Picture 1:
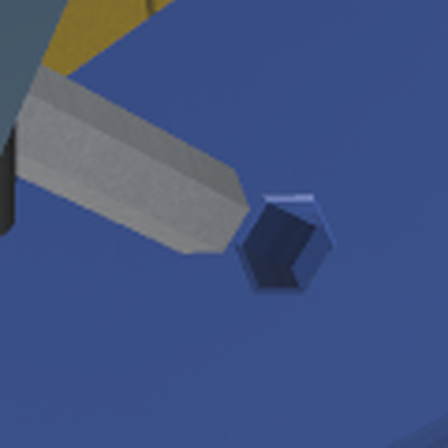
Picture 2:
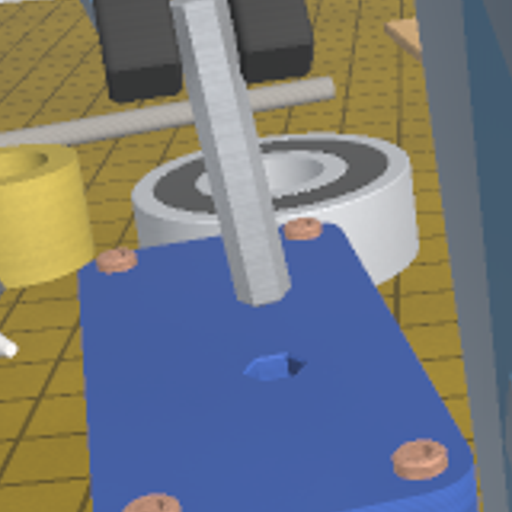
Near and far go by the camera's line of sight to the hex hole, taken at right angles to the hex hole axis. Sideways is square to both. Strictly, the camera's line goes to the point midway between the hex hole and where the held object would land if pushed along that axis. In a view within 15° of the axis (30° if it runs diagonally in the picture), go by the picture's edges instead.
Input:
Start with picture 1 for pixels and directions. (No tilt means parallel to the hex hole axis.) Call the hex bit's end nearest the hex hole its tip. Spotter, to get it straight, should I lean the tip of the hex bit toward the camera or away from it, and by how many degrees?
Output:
Away from the camera, 5°
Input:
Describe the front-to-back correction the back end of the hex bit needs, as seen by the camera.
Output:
Leaning toward the camera
